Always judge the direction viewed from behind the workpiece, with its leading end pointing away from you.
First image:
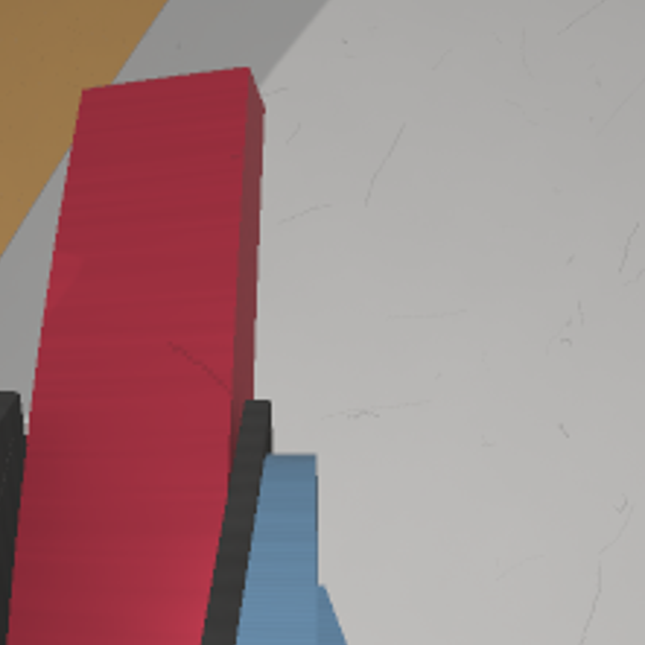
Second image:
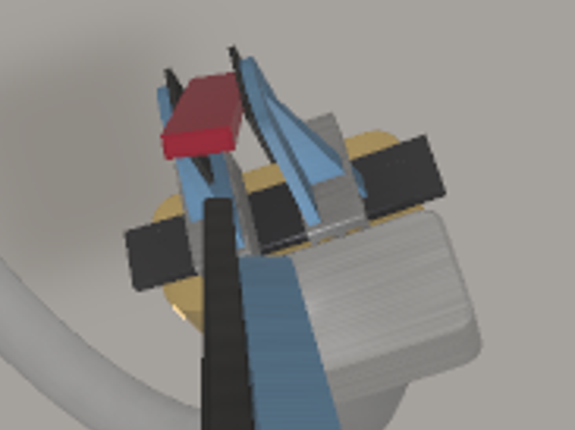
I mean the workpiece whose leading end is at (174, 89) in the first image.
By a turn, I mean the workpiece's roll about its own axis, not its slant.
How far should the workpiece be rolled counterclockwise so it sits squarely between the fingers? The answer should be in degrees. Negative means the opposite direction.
-11
